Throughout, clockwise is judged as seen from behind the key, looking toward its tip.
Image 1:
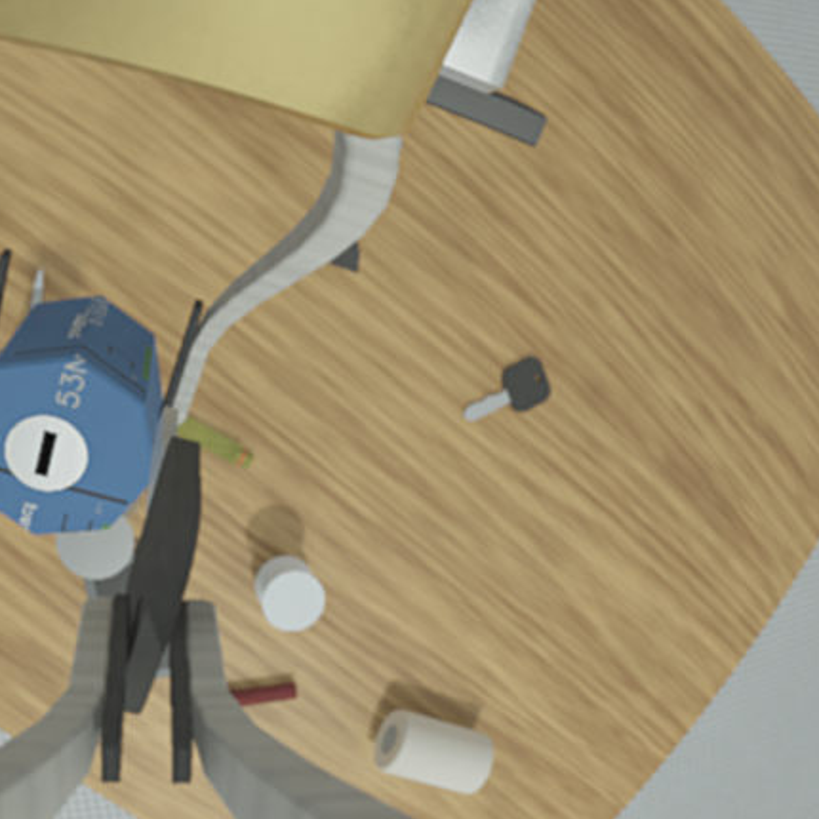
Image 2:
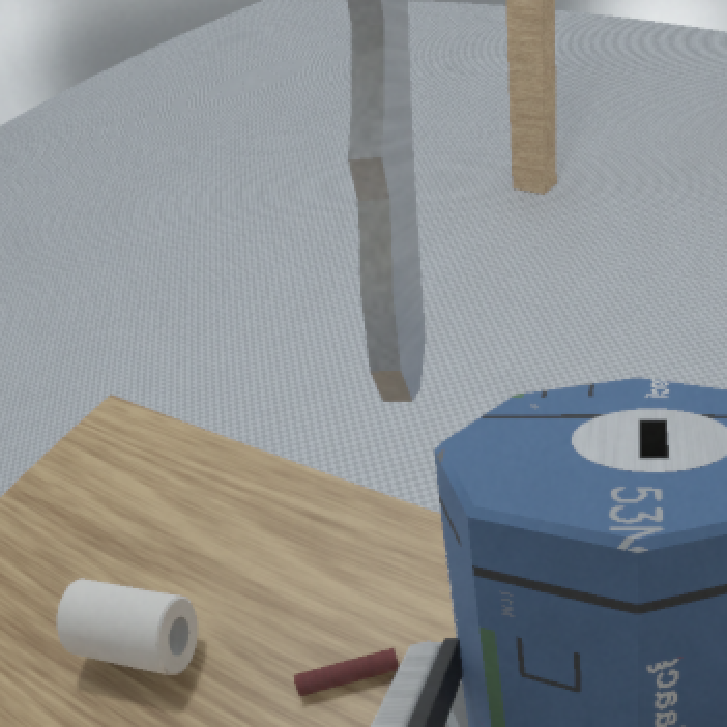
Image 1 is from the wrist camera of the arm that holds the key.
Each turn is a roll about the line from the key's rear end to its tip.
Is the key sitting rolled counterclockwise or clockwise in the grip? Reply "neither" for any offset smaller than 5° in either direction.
clockwise
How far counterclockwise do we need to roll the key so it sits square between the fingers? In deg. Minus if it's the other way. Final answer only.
13.5
